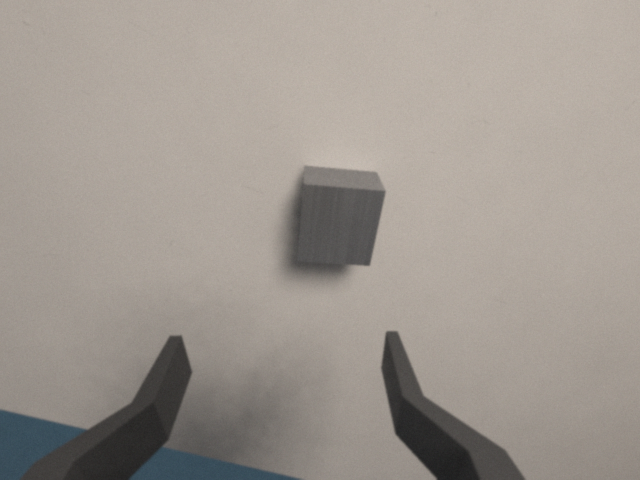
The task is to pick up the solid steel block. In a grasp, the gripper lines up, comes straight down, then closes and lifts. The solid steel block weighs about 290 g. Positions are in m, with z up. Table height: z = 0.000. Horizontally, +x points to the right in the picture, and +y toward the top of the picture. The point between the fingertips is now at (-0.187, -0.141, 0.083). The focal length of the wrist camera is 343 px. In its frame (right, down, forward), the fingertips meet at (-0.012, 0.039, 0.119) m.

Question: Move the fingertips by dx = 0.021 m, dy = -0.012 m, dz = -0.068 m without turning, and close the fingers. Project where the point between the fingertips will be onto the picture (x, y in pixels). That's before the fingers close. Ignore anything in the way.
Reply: (334, 266)

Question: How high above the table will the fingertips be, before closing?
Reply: 0.015 m

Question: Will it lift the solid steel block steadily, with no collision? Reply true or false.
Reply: false
